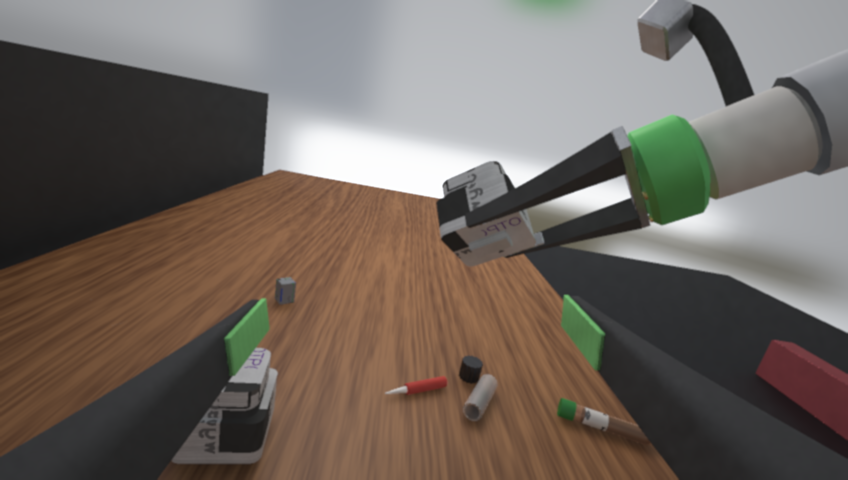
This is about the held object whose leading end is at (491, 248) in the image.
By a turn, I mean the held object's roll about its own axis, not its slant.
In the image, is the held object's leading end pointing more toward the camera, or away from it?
Toward
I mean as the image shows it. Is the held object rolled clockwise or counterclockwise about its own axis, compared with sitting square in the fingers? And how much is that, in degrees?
Clockwise, 5°
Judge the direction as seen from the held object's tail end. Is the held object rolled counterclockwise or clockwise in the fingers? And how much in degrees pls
Counterclockwise, 5°
